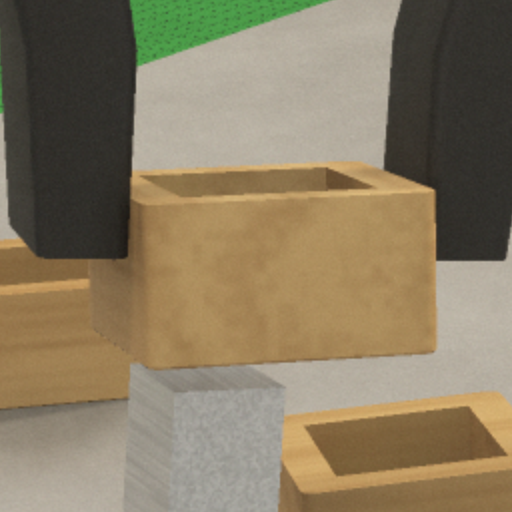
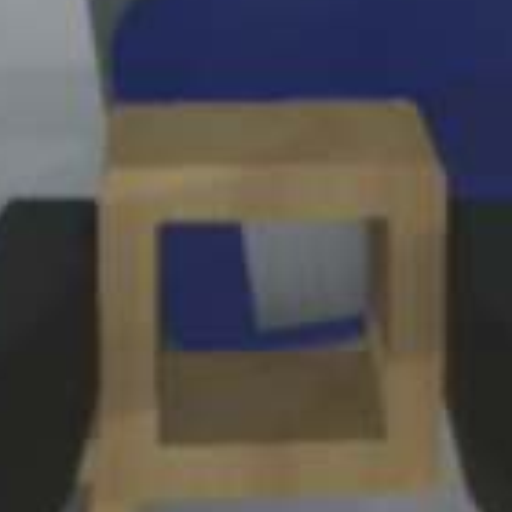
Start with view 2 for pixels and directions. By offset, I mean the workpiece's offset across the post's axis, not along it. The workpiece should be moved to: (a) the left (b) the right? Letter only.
b
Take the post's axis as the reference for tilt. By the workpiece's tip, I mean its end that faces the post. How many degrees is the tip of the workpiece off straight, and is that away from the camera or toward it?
5°, toward the camera
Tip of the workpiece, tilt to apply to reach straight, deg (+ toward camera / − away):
-5°
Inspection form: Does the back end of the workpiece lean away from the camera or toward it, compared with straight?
The back end leans 5° away from the camera.
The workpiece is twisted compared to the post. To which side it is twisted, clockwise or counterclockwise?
Clockwise
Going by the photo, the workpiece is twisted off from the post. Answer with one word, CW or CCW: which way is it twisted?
CW
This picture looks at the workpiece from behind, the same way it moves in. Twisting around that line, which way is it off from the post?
Clockwise.
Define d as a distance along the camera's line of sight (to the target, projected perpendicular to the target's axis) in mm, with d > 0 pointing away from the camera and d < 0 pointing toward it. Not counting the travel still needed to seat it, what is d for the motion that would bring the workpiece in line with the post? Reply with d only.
2.5
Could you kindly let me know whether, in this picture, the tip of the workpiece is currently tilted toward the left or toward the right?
The tip is tilted toward the left.
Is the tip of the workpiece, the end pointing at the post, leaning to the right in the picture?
No
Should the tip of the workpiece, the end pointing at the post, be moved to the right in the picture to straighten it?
Yes
